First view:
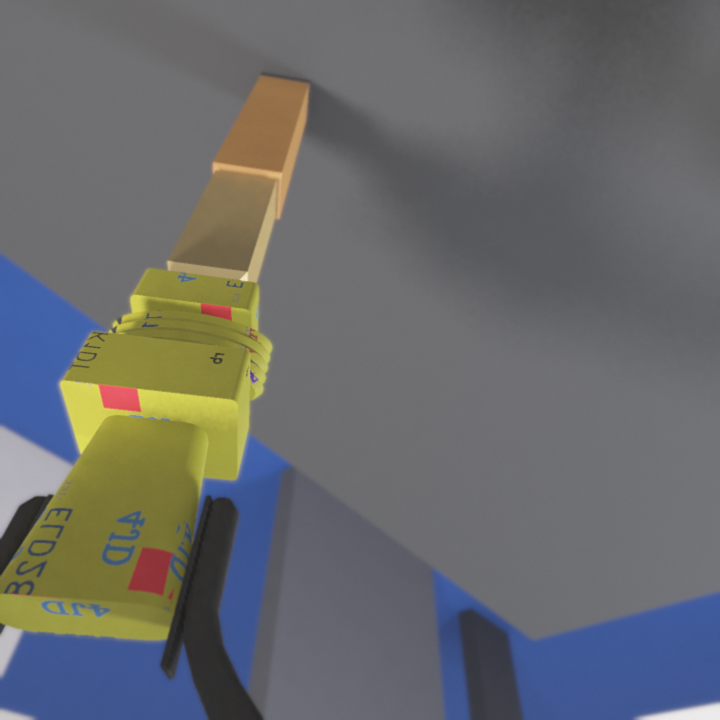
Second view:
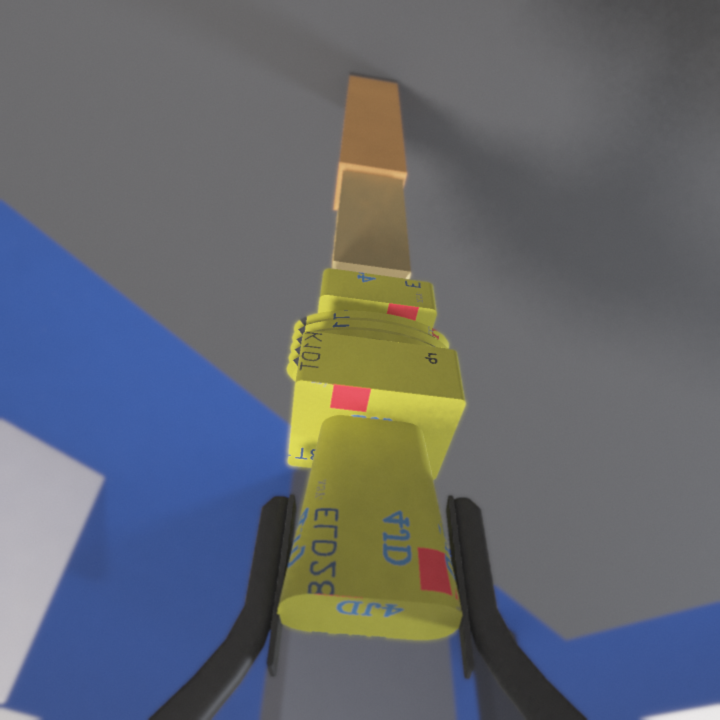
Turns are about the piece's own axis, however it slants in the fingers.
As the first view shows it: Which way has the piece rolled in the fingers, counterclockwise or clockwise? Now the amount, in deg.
Clockwise, 9.0 degrees

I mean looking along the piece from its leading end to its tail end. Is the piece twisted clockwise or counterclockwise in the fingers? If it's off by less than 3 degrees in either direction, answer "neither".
Counterclockwise

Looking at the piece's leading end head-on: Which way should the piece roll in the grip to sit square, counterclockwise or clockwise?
Clockwise
